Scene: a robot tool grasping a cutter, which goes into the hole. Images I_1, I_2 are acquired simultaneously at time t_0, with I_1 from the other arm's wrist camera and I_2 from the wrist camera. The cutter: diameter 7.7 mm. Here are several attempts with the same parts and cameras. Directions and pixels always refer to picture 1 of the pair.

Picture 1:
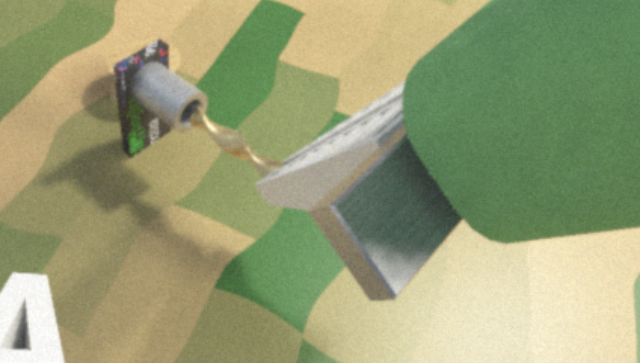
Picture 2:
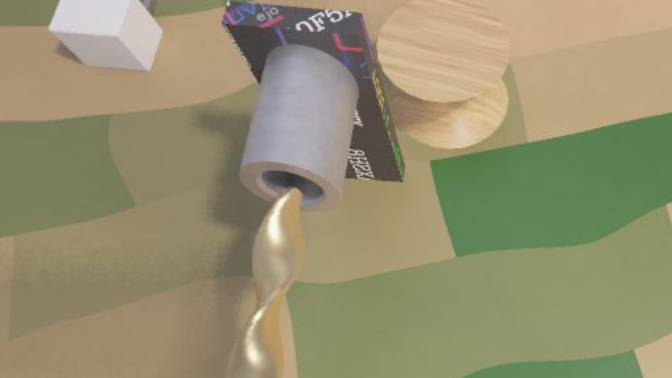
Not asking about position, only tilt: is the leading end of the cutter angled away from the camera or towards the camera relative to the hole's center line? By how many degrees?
0°

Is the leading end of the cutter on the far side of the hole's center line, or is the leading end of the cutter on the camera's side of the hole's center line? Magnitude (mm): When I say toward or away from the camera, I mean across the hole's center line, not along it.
0 mm
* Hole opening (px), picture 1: [191, 113]
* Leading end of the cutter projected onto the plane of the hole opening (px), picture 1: [191, 113]
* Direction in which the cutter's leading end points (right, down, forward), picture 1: [-0.70, -0.54, 0.47]
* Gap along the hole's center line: 2 mm

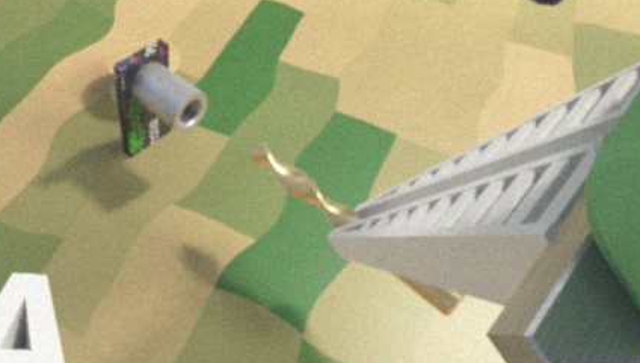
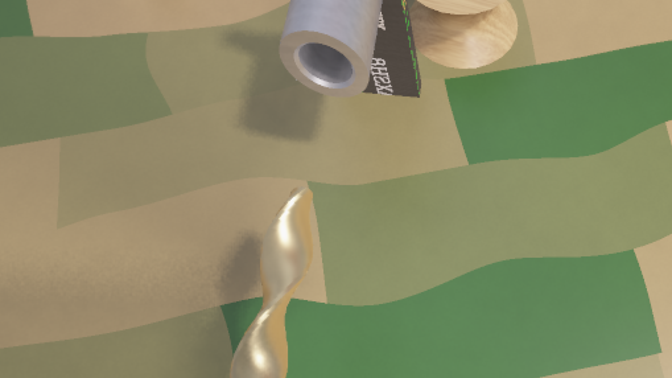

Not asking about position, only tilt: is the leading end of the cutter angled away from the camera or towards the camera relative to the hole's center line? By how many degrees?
Away, 1°

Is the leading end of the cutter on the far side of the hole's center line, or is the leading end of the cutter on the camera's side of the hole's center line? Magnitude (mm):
Camera's side, 1 mm
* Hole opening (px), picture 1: [191, 113]
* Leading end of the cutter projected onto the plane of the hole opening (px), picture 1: [194, 107]
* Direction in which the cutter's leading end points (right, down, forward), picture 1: [-0.66, -0.57, 0.48]
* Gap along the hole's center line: 29 mm

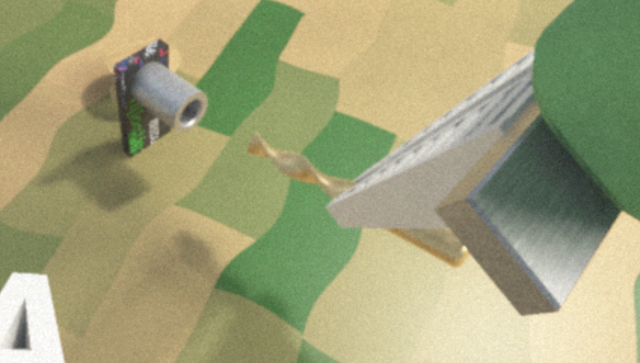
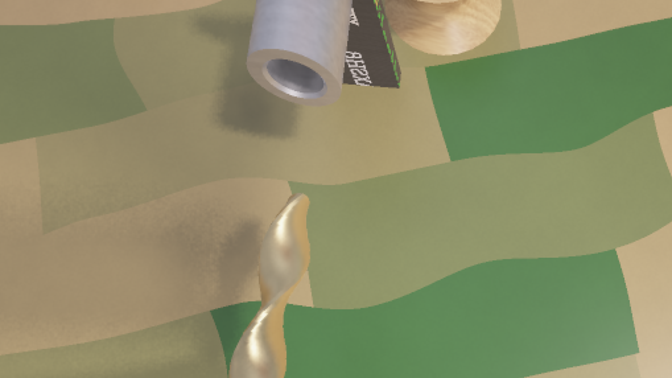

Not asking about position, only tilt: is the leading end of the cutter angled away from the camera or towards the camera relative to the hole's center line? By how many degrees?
Away, 8°

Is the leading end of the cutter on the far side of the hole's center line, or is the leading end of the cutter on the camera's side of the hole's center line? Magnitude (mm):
Far side, 2 mm
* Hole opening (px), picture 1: [191, 113]
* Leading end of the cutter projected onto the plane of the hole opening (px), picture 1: [199, 105]
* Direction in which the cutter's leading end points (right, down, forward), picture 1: [-0.68, -0.42, 0.60]
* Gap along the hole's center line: 24 mm
